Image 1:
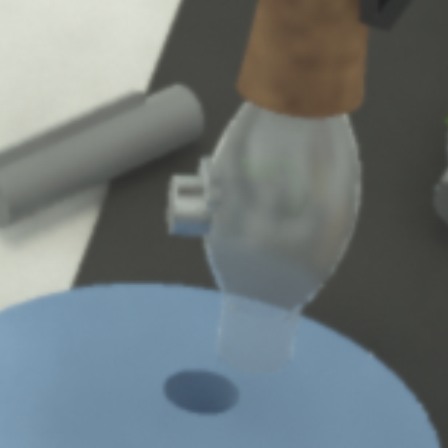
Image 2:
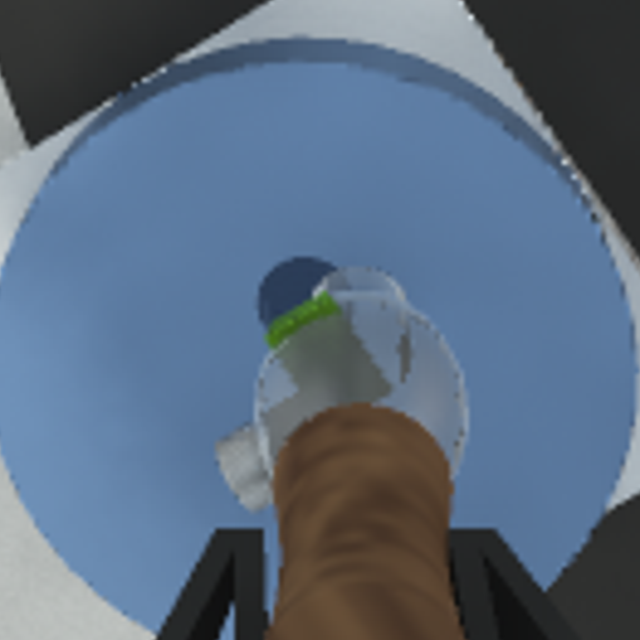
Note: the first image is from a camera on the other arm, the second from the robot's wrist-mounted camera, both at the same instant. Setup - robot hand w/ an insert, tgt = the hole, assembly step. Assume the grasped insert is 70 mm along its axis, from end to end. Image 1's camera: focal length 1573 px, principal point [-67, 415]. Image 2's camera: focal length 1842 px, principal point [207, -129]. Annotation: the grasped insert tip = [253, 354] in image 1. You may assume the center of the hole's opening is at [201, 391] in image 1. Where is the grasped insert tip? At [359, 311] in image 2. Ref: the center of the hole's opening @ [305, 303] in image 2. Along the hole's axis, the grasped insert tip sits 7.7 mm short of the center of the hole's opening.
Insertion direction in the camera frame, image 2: [0.07, -0.15, 0.99]
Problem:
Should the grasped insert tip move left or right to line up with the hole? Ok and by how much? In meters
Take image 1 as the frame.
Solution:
0.0064 m left
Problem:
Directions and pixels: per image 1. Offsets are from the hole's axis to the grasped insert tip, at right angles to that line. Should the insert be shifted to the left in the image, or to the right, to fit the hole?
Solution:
It should be shifted to the left.
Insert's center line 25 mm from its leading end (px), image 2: [361, 411]
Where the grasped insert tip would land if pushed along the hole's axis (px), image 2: [358, 284]
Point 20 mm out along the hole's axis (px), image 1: [219, 273]
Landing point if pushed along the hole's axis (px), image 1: [245, 398]
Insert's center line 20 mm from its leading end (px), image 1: [275, 230]
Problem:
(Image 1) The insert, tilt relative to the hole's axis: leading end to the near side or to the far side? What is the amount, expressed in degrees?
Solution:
0°
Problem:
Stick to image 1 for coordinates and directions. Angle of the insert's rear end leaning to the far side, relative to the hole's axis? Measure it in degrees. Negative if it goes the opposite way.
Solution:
0
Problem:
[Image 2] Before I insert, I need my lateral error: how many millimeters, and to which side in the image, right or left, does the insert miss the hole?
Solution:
5.9 mm, right
